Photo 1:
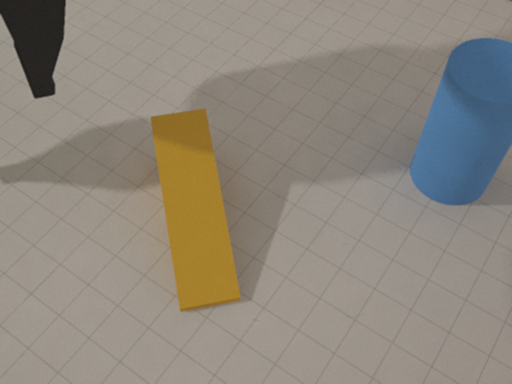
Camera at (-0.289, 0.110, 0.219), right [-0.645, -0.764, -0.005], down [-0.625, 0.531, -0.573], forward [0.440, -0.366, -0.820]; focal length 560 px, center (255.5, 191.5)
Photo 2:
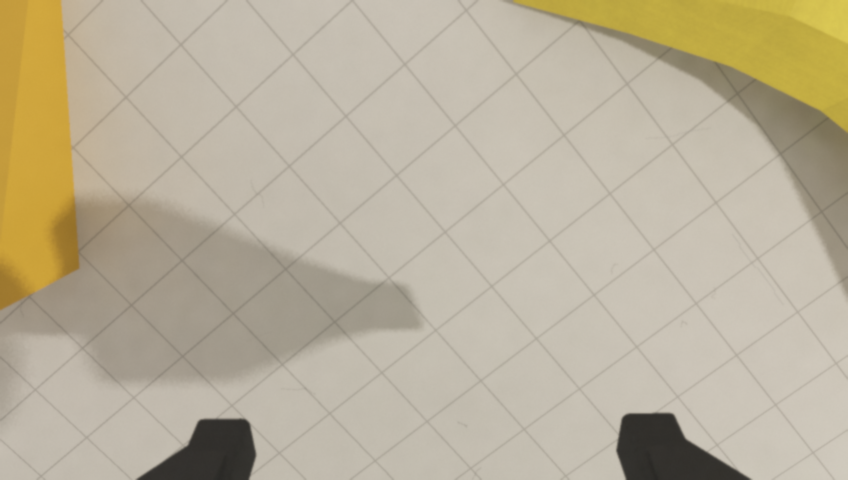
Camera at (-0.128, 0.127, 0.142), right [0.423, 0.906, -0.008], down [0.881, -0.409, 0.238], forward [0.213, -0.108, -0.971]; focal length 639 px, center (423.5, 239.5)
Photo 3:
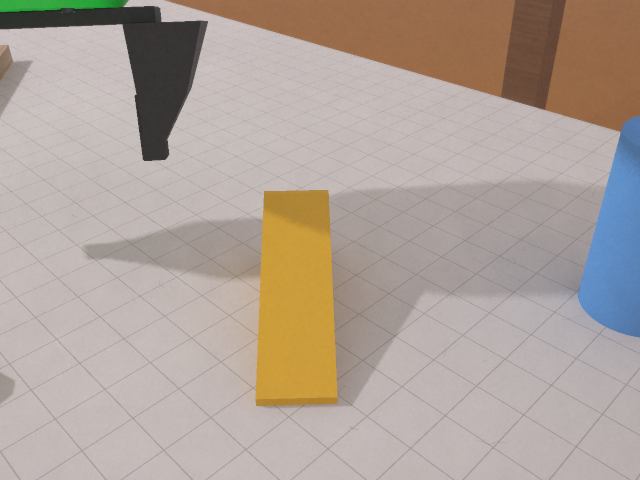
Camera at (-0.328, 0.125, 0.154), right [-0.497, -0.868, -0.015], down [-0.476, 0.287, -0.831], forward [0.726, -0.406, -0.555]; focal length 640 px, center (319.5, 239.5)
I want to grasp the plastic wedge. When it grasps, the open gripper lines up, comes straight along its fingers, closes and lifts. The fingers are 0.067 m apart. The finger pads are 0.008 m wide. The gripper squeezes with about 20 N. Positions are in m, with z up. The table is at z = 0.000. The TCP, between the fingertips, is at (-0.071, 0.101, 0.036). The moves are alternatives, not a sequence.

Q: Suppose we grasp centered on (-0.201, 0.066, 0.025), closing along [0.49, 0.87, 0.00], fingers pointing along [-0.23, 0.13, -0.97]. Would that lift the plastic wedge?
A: No.

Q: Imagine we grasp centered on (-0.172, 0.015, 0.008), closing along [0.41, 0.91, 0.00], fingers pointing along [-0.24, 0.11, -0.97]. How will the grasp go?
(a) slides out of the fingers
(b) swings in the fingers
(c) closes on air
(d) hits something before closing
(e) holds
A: d

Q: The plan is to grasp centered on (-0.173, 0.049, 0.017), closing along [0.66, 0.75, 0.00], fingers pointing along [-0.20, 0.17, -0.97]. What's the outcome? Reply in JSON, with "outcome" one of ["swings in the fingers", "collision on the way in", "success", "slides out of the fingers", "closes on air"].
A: {"outcome": "slides out of the fingers"}

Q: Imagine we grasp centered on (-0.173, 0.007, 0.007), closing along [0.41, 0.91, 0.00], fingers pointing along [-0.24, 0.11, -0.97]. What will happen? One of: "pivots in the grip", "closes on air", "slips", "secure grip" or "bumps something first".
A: bumps something first

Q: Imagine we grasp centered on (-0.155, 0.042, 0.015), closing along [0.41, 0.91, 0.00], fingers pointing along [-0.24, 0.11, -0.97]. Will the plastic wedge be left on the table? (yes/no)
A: no

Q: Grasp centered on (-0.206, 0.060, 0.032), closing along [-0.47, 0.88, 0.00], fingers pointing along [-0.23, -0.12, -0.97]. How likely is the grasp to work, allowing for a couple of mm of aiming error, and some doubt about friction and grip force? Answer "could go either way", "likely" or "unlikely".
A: unlikely

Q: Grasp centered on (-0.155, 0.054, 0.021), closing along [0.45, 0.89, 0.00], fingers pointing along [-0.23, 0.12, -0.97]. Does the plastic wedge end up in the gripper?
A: No
